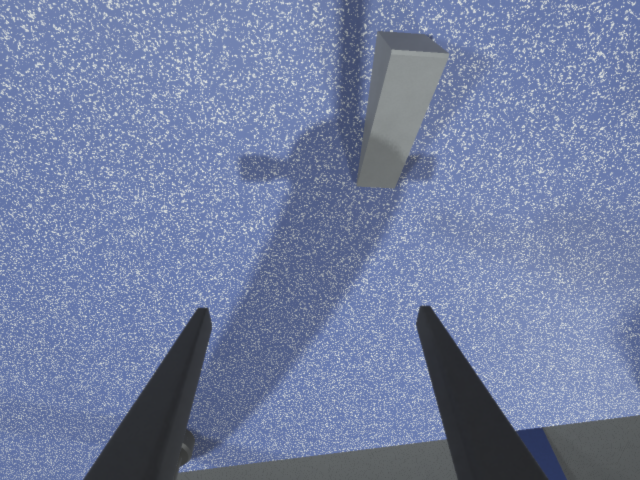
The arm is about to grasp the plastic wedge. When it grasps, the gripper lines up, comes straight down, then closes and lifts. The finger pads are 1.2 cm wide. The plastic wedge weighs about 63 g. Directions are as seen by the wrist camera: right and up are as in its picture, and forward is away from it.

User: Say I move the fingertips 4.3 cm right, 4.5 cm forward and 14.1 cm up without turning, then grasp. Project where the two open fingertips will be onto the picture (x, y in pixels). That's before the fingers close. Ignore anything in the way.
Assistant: [322, 13] and [481, 13]

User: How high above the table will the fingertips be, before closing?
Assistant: 2.2 cm

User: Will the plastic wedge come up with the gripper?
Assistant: No

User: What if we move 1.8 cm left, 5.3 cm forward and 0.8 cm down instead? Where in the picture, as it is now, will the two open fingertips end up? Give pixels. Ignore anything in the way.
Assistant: [203, 311] and [357, 309]

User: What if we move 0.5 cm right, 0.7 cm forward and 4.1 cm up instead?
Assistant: [227, 210] and [425, 209]
